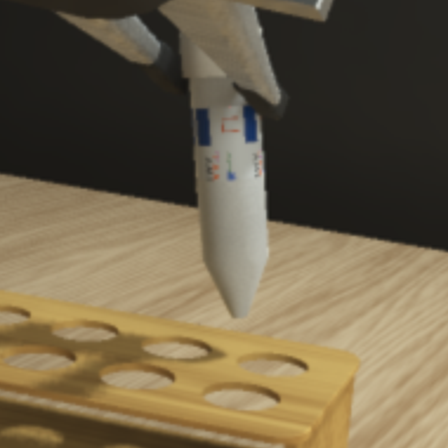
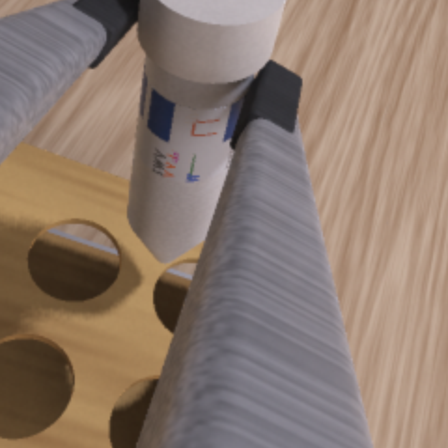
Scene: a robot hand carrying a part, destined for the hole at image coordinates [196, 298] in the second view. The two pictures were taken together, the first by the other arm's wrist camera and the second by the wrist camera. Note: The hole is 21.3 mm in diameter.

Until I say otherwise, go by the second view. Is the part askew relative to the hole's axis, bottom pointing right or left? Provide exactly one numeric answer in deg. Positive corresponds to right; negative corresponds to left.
9

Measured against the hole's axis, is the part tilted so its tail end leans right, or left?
Left
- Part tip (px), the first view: (239, 316)
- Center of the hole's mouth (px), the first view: (272, 364)
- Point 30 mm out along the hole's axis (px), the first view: (281, 265)
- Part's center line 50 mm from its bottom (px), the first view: (228, 147)
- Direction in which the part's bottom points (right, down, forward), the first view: [0.06, 0.99, 0.12]
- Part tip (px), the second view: (165, 254)
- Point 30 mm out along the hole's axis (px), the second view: (235, 237)
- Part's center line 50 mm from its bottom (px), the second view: (191, 112)
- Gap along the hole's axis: 12.4 mm
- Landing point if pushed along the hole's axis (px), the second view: (152, 279)
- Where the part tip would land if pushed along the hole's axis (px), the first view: (235, 356)
